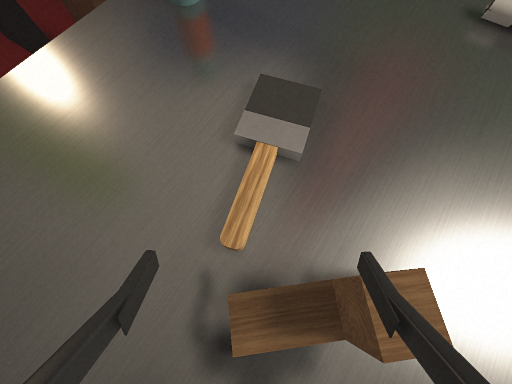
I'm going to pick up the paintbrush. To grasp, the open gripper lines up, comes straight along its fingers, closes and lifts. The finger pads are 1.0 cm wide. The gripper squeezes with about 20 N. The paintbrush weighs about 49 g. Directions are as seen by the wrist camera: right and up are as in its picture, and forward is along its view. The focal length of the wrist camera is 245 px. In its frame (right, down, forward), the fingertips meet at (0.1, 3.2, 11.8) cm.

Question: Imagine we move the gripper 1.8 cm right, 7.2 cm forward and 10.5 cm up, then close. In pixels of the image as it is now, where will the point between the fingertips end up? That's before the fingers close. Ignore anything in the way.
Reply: (280, 98)

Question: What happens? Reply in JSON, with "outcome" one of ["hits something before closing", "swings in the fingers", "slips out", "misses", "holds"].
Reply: {"outcome": "misses"}
